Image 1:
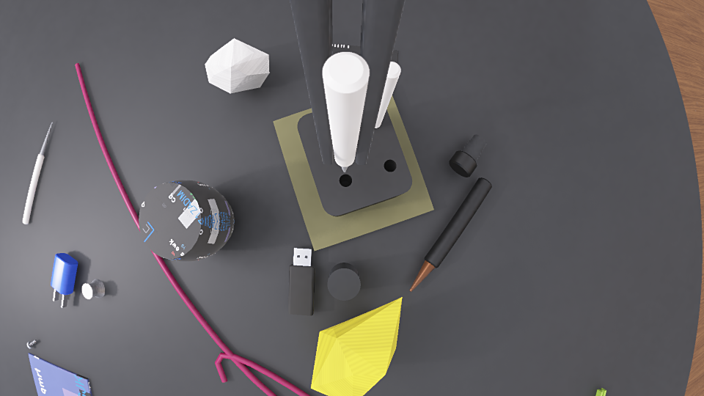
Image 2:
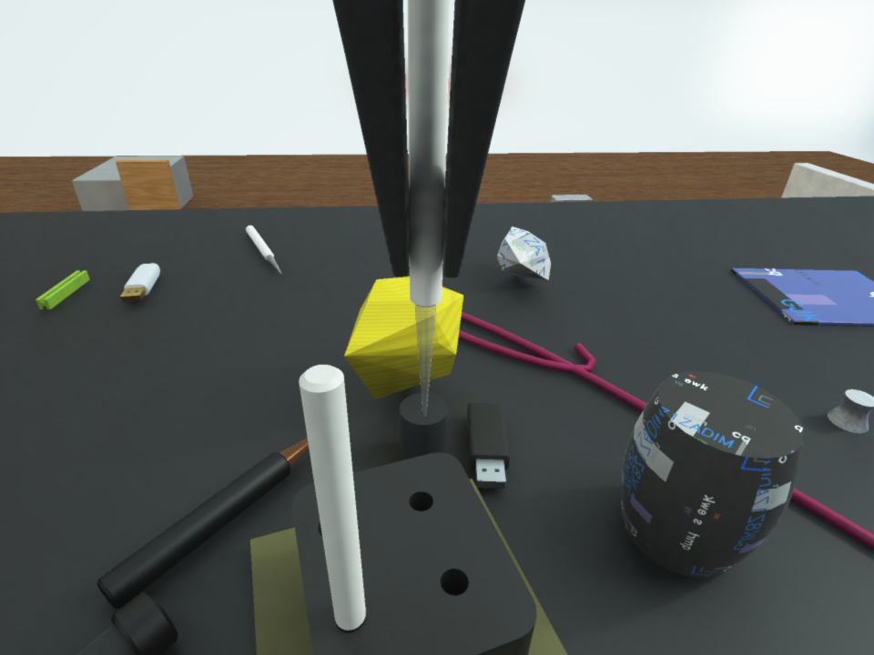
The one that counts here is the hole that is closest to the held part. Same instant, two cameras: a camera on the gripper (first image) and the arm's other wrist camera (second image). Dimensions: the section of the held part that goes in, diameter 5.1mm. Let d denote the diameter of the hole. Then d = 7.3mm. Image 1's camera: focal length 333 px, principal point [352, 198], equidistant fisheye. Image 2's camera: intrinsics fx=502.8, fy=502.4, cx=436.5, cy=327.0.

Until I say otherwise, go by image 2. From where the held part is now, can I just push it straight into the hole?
Yes. It's lined up and straight, so push it straight in.
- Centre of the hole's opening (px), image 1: [345, 180]
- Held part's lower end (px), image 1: [344, 171]
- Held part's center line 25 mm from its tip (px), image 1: [344, 161]
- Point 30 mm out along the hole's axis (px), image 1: [346, 172]
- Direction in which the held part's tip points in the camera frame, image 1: [-0.02, 0.07, 1.00]
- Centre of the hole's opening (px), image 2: [421, 501]
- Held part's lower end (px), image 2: [424, 414]
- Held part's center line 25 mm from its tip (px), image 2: [425, 334]
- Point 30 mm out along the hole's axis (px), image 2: [421, 425]
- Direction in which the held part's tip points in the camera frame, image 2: [-0.02, 0.85, 0.52]
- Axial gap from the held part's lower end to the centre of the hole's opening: 33.7 mm
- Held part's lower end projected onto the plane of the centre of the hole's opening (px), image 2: [423, 501]
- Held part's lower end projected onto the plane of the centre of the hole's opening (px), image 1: [344, 180]
